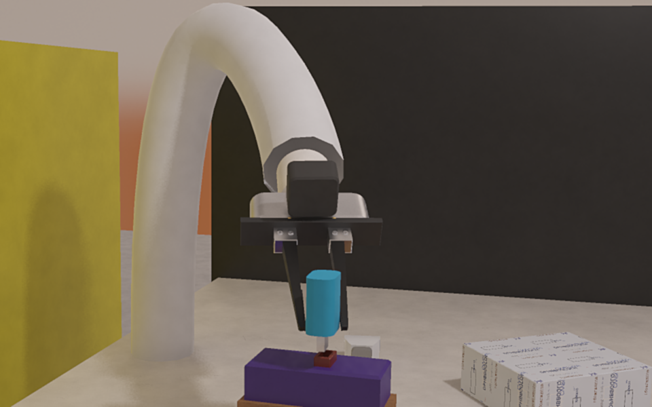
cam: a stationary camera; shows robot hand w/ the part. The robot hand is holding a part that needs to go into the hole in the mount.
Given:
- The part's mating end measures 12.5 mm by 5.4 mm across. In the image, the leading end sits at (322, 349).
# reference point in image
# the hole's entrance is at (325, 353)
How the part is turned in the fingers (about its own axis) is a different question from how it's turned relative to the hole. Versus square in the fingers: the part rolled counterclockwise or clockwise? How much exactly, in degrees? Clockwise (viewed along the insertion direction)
18.0° clockwise

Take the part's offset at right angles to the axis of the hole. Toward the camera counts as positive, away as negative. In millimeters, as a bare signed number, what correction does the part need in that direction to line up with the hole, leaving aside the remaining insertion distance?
-4.1

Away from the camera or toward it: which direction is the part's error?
Toward the camera.

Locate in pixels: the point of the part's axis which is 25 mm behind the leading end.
(323, 312)

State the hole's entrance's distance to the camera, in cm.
58.1 cm

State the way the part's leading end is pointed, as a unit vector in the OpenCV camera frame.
[-0.02, 0.99, 0.13]

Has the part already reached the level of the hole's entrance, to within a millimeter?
No

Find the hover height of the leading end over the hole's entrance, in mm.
4.4

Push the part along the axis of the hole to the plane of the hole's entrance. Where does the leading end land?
(322, 355)

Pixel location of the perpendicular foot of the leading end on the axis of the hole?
(325, 347)
